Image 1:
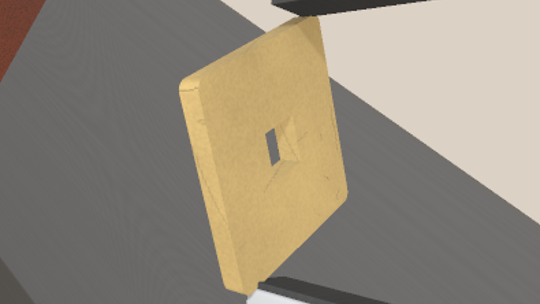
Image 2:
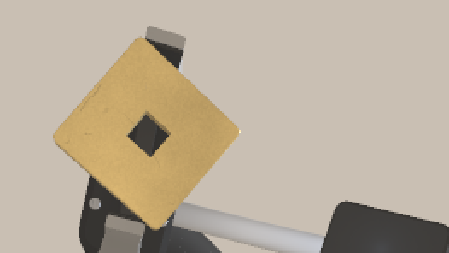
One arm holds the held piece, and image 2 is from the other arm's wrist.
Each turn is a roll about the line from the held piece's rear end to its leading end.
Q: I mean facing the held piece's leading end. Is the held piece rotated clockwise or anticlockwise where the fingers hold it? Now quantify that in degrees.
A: clockwise, 28 degrees
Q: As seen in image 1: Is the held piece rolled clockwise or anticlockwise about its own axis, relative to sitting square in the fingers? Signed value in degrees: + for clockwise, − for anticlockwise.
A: -28
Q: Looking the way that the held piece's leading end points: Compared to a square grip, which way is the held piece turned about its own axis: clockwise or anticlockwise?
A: anticlockwise
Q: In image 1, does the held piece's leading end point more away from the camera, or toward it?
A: away
